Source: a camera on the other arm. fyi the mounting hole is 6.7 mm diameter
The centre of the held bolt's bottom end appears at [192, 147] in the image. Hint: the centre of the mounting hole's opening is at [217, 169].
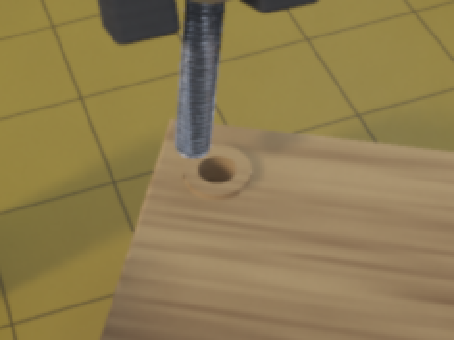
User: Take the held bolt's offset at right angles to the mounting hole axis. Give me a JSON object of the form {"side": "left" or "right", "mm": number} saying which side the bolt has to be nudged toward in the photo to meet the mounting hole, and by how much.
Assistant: {"side": "right", "mm": 4}
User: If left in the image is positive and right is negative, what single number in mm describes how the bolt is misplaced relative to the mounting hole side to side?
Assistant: +4 mm
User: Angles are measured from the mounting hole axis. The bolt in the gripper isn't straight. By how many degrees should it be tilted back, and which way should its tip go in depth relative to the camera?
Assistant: 2°, tip away from the camera
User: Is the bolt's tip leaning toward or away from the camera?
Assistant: It's leaning toward the camera.
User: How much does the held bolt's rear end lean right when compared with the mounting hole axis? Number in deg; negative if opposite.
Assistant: 5
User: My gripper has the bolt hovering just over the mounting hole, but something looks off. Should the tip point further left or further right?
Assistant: Further right.
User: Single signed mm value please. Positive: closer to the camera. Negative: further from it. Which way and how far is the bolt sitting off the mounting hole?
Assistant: 1
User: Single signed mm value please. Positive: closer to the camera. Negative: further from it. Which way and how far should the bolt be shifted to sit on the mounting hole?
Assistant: -1
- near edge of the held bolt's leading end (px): [192, 159]
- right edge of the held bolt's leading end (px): [209, 148]
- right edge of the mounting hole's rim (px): [236, 168]
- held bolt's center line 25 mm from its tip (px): [203, 19]
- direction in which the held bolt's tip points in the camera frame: [-0.04, 0.60, 0.80]
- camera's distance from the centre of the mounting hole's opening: 15.0 cm
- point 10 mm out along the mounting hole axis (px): [216, 127]
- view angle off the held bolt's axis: 47°
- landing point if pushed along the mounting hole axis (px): [193, 174]
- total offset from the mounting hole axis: 4 mm
